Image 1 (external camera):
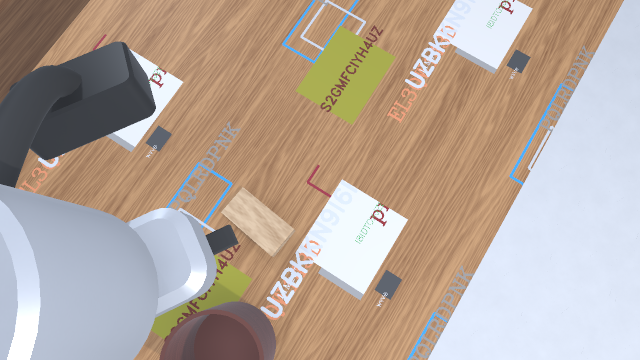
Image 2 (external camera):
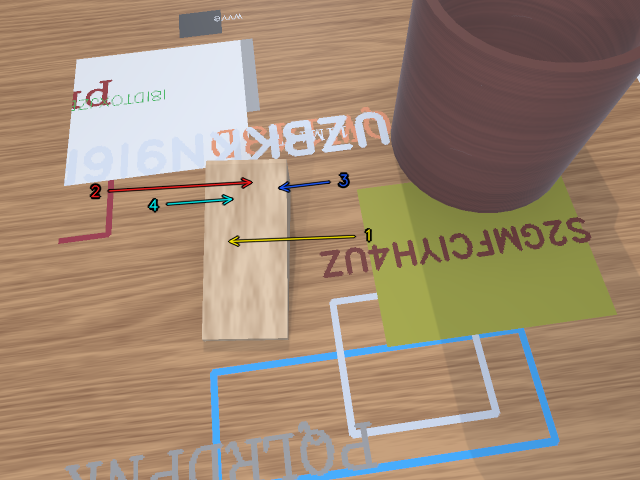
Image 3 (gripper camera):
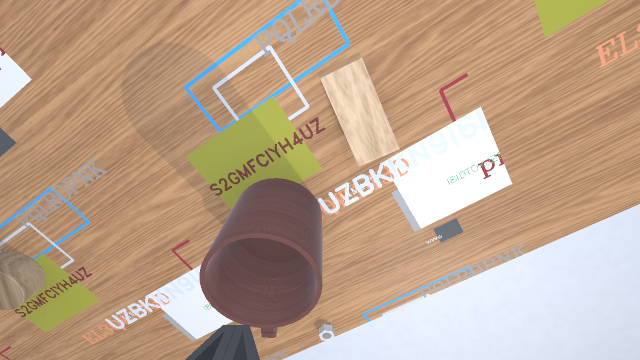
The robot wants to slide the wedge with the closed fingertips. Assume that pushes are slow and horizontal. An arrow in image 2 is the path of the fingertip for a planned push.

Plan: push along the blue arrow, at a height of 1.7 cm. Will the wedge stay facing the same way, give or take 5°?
No
